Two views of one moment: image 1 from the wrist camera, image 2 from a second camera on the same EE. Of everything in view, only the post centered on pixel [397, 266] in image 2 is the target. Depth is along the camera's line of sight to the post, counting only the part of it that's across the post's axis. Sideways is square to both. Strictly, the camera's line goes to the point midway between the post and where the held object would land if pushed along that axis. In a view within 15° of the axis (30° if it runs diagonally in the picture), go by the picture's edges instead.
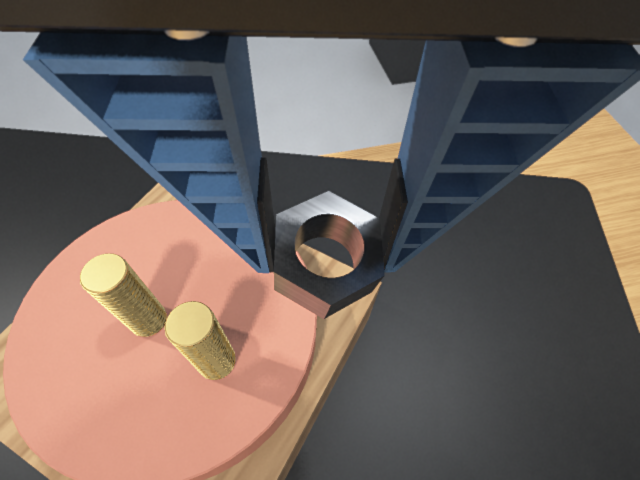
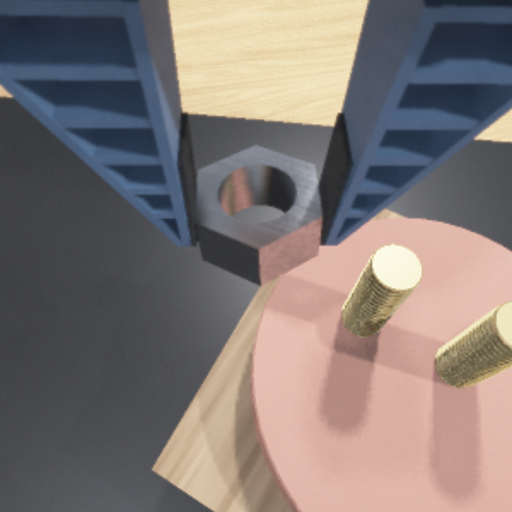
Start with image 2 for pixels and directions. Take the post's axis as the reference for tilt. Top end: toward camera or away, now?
away
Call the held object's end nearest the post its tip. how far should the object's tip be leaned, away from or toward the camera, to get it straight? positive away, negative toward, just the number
+5°
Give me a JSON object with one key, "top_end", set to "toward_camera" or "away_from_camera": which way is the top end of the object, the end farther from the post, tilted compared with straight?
{"top_end": "away_from_camera"}
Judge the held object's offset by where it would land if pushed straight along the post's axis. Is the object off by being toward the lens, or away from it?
Toward the lens, 22.7 mm.
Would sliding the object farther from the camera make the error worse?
No
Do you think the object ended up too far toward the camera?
Yes
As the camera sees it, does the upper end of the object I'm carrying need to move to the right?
Yes
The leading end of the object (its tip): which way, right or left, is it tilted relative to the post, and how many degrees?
Right, 7°
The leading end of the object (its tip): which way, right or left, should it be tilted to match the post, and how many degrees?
Left, 7°
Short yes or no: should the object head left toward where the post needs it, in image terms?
No
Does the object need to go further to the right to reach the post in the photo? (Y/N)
Y
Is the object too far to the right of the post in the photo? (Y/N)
N
